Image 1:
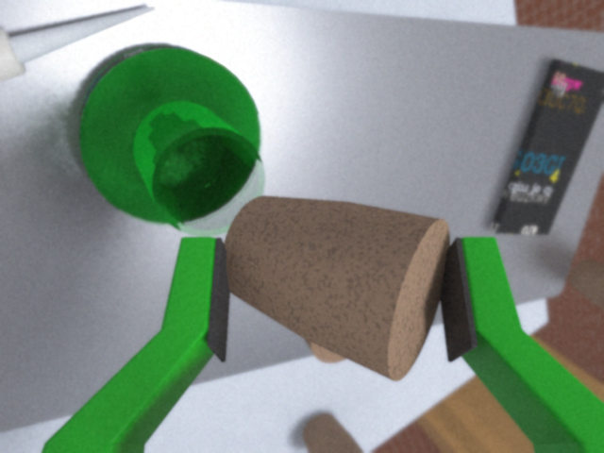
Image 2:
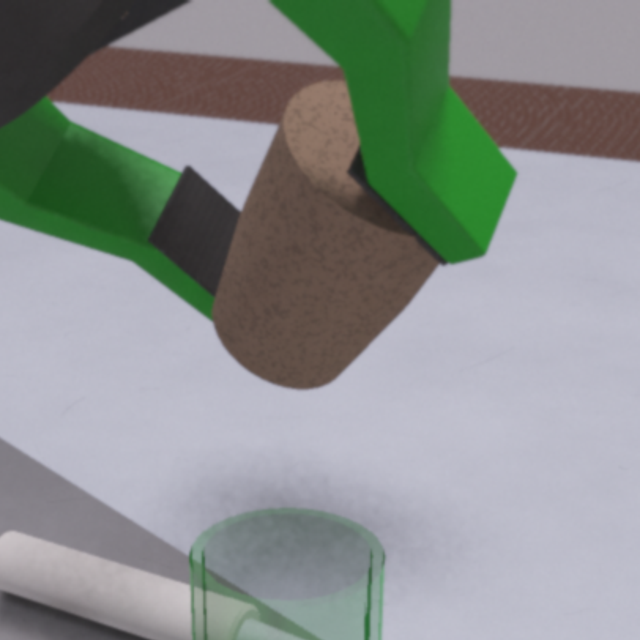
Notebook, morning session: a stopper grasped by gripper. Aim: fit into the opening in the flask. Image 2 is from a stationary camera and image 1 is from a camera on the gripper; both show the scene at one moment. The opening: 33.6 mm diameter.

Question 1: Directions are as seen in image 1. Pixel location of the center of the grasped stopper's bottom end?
(256, 246)
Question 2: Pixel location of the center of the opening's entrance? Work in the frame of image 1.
(211, 184)
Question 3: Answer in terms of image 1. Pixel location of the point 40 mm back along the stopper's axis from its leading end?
(404, 294)
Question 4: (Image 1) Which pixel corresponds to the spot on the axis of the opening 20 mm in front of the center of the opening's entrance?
(228, 205)
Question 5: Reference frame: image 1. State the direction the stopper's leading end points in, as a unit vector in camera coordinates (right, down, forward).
[-0.84, -0.24, 0.49]
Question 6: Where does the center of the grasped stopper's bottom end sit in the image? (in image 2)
(280, 332)
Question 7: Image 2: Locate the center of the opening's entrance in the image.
(287, 554)
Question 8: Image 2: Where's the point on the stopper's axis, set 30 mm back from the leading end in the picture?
(348, 217)
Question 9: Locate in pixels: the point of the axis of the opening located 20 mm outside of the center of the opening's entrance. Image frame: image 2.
(287, 464)
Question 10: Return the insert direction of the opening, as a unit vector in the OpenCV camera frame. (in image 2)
[0.00, 0.89, 0.46]
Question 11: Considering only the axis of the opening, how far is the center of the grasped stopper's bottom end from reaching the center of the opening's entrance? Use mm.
47 mm
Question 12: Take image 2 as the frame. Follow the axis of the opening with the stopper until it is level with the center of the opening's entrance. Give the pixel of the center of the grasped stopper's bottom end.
(281, 554)
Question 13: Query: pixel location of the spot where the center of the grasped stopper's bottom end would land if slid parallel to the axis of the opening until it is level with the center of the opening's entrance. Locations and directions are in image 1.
(208, 186)
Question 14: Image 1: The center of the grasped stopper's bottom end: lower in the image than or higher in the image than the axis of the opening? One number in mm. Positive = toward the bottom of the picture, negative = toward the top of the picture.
1
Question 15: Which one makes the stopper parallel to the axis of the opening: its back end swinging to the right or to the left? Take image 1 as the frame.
Left
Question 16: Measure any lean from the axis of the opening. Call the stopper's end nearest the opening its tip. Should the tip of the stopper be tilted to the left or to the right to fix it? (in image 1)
The tip should be tilted to the right.
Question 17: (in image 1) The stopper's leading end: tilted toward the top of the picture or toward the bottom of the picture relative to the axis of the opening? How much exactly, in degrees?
0°
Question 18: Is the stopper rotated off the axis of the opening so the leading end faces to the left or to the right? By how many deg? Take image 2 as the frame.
Left, 23°
